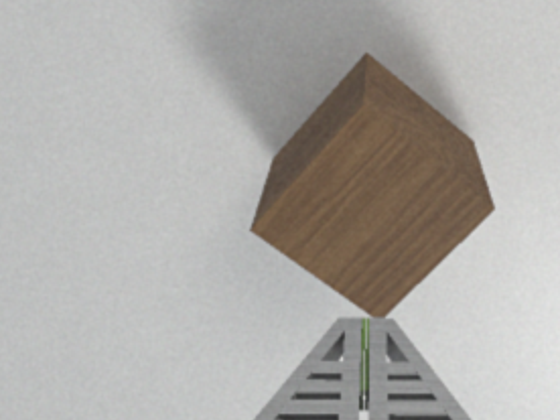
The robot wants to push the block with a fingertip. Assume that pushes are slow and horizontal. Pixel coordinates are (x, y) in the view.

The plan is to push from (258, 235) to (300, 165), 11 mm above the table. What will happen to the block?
It slides, and turns clockwise by about 10° (seen from above).
